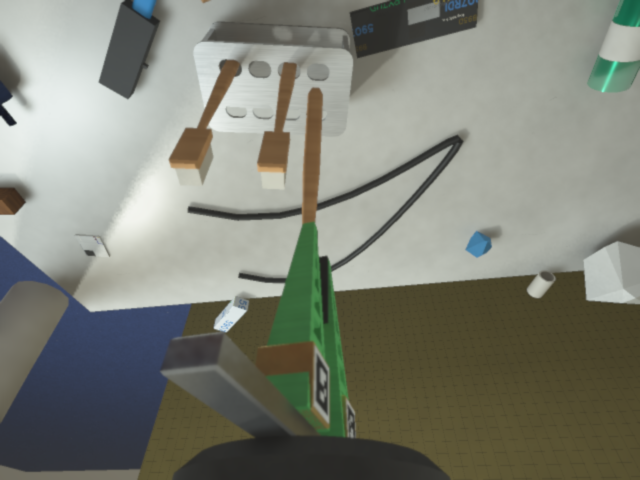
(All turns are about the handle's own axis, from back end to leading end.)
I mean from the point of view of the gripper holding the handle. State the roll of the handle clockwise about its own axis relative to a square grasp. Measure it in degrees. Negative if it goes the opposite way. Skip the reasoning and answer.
+19
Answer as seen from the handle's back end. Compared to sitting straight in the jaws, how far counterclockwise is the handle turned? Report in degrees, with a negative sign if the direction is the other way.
-19
